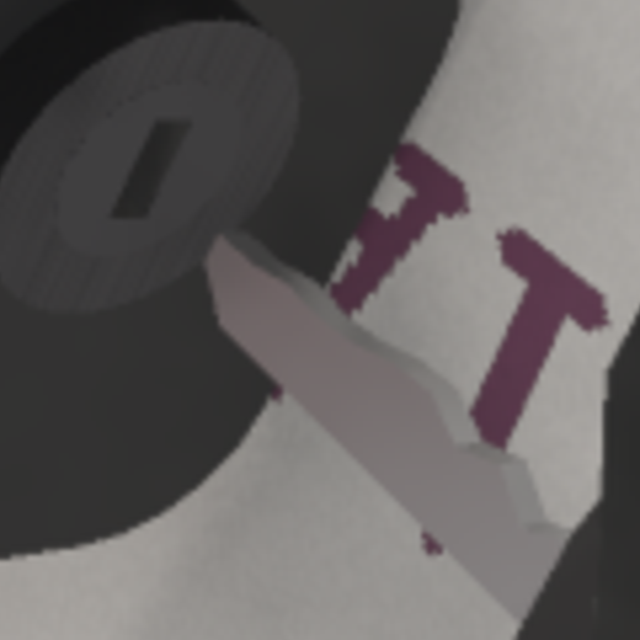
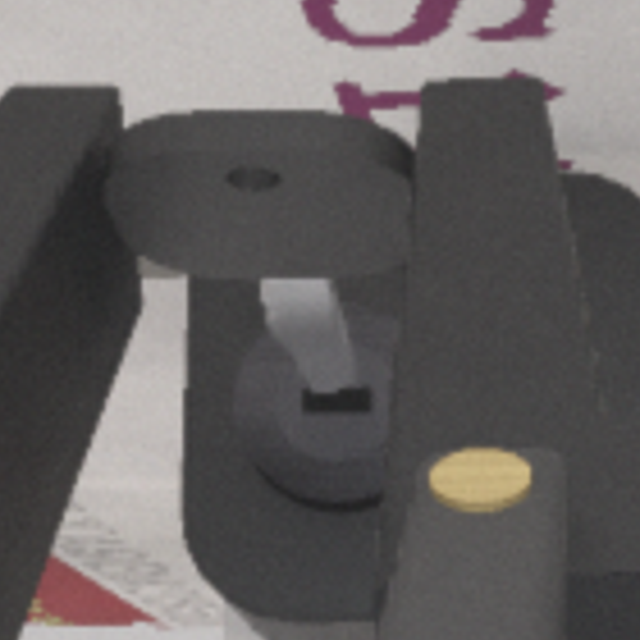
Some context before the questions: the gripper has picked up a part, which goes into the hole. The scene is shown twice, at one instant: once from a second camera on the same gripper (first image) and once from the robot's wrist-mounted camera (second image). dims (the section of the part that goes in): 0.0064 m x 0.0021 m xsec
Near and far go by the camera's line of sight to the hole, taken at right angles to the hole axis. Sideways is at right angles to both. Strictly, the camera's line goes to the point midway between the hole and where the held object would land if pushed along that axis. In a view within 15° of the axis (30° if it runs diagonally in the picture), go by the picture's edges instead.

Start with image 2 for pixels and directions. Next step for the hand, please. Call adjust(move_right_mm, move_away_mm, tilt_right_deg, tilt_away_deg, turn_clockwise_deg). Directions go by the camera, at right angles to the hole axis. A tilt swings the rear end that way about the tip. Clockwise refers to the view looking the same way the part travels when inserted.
adjust(0.5, 0.3, -1, -3, 0)
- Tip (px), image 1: [225, 246]
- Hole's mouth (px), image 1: [150, 168]
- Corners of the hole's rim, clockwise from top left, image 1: [155, 118], [193, 118], [144, 217], [107, 218]
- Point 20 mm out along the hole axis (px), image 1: [349, 376]
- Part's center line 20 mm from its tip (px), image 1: [450, 465]
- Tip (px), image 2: [323, 382]
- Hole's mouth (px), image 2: [336, 401]
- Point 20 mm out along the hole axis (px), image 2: [313, 340]
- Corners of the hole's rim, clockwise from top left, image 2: [301, 388], [372, 387], [372, 414], [301, 414]
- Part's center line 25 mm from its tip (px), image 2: [292, 281]
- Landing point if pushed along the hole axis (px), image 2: [333, 405]
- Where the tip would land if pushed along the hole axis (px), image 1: [146, 163]
